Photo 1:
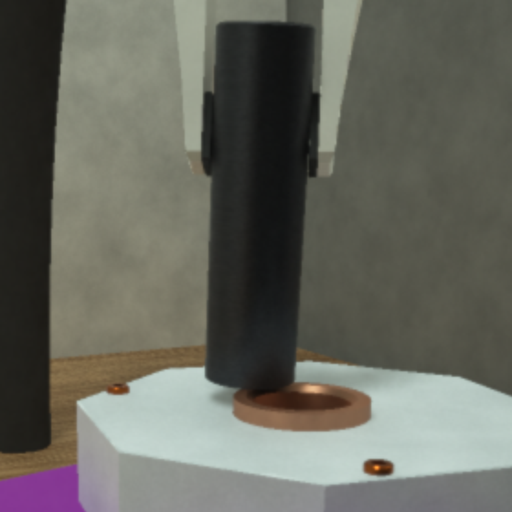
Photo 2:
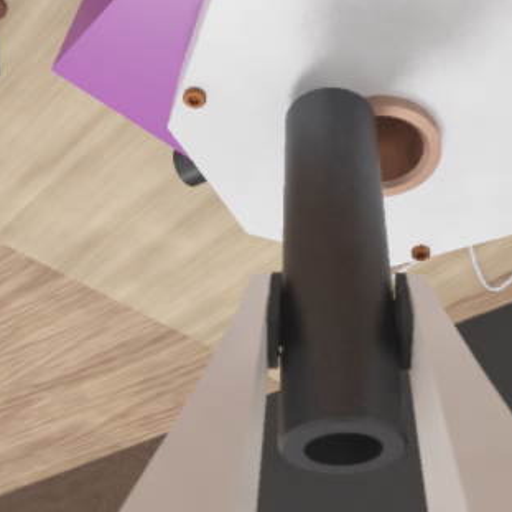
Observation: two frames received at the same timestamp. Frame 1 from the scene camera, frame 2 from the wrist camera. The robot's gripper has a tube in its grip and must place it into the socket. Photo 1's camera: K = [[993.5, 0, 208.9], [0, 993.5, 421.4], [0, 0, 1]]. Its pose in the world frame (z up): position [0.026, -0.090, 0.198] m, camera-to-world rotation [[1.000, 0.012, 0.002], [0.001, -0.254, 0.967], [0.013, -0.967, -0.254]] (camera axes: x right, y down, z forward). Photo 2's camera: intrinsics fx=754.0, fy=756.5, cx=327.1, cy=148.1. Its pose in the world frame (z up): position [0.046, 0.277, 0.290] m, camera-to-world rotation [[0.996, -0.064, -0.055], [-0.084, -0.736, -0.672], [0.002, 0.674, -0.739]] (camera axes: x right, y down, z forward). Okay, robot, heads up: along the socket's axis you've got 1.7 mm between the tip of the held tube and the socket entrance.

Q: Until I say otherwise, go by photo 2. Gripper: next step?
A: Swing the tube's back end 3° toward the camera, pivoting on its tip. Shift the tube 12.3 mm right and 13.4 mm away from the camera. Then push it straight in.
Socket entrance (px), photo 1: (301, 396)
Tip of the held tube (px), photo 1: (249, 377)
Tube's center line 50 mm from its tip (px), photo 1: (259, 173)
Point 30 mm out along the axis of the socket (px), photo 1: (306, 270)
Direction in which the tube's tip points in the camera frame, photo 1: [-0.03, 0.95, 0.31]
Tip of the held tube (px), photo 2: (330, 121)
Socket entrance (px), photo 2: (379, 154)
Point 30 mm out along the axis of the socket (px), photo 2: (386, 241)
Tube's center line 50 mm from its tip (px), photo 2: (337, 290)
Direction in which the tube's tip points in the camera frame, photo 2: [-0.03, -0.71, 0.70]
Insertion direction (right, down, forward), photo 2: [0.00, -0.67, 0.74]
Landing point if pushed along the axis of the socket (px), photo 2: (330, 117)
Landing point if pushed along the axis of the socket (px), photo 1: (249, 383)

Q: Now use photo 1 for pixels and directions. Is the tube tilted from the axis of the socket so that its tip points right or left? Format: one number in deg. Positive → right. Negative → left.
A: -1

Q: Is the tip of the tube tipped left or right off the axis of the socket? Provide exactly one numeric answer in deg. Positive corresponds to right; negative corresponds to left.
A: -1
